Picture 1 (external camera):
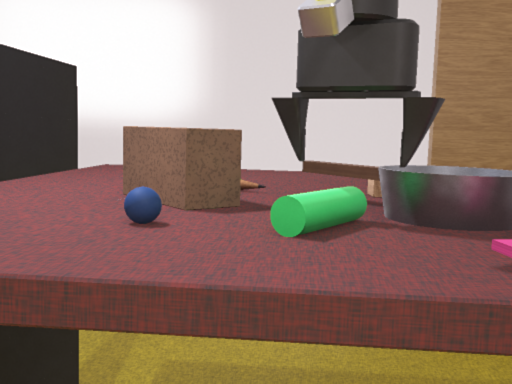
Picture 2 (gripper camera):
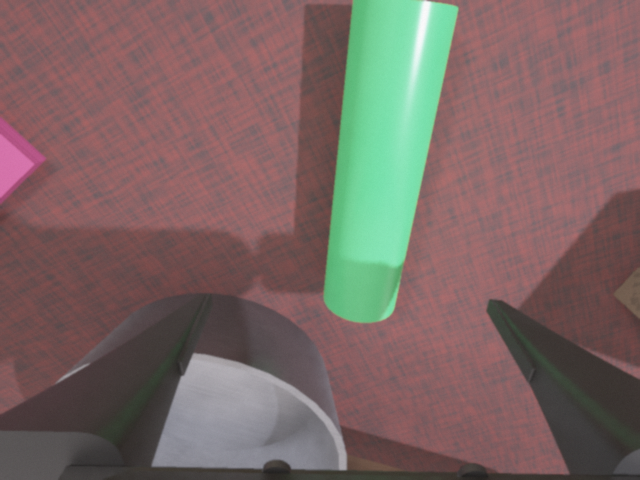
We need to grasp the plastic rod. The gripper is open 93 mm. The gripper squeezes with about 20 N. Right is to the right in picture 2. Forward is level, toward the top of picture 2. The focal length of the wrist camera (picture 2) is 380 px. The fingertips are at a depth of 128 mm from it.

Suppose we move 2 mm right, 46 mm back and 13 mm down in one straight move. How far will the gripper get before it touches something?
About 33 mm

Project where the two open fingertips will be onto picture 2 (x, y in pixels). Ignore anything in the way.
(240, 367) and (458, 371)

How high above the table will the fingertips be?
43 mm

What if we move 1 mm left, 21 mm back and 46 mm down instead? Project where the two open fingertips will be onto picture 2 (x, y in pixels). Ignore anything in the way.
(240, 274) and (438, 278)

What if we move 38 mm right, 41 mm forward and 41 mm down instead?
(325, 148) and (570, 153)
